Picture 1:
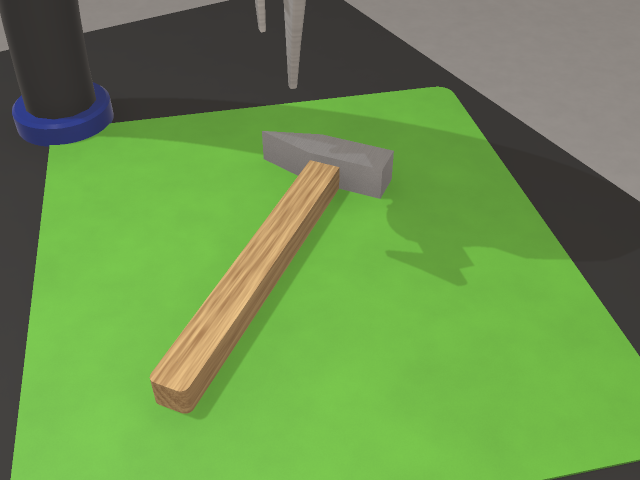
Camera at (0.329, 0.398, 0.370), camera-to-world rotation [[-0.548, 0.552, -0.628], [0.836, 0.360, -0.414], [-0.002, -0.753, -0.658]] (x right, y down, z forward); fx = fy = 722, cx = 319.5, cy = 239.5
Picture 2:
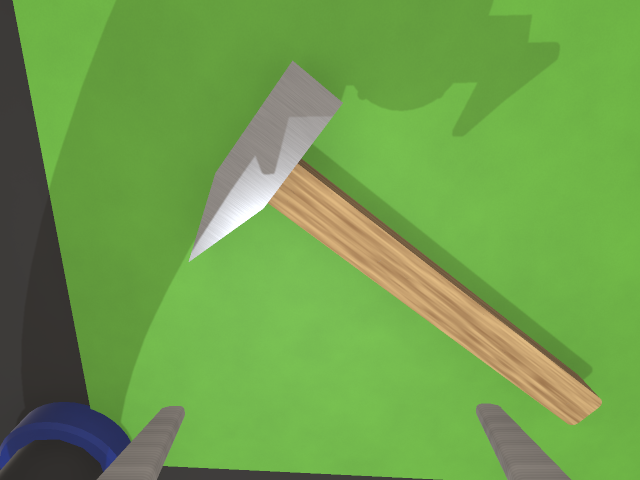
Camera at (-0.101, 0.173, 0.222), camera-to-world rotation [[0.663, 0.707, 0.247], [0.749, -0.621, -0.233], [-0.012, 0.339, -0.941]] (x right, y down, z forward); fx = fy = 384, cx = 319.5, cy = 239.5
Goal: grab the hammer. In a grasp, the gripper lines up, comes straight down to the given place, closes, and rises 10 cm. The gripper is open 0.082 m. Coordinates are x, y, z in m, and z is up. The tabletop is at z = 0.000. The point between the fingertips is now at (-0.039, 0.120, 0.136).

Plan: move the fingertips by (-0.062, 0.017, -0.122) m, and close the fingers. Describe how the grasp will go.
It swings in the fingers, since they grip too far from its center of mass.

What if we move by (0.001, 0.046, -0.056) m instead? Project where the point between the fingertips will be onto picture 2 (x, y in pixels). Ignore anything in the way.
(417, 243)

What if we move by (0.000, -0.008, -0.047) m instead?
(313, 332)
